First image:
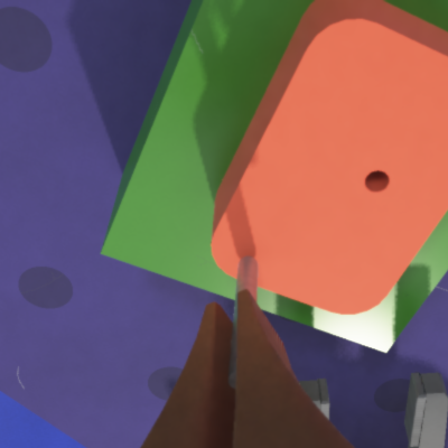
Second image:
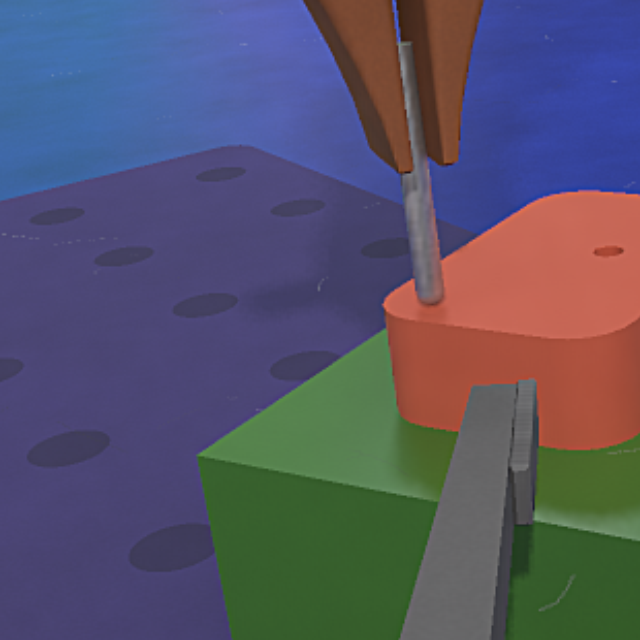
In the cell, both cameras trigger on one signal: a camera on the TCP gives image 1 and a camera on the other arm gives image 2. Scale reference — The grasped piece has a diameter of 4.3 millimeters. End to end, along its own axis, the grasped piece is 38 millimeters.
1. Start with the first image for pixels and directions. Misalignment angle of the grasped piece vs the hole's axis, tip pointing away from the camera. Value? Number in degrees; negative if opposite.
+5

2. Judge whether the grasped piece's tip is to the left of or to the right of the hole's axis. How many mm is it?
27.6 mm left

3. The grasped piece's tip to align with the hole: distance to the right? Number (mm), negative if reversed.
+27.6

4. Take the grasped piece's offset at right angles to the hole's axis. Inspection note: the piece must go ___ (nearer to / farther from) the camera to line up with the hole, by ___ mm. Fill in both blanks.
Nearer to, 15.8 mm

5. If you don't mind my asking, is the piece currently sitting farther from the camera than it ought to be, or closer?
farther

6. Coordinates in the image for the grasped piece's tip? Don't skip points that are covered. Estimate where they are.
(248, 260)

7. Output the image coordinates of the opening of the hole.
(377, 181)

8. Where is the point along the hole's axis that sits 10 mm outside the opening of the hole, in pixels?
(383, 208)

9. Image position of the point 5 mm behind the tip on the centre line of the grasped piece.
(247, 273)

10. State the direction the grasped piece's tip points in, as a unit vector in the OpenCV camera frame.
[0.01, -0.53, 0.85]

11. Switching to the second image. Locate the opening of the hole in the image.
(608, 251)

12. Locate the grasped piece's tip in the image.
(432, 304)

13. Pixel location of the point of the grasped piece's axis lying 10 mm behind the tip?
(423, 239)

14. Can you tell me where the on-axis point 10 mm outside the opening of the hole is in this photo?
(603, 191)

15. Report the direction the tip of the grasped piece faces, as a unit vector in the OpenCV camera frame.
[0.09, 0.96, 0.28]

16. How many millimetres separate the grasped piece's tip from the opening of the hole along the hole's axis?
0.2 mm

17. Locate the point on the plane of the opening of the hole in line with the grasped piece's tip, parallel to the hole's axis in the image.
(432, 305)

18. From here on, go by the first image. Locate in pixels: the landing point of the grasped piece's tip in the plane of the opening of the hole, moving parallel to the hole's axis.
(248, 260)

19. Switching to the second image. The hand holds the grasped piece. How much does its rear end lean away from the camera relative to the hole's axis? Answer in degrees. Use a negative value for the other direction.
+5
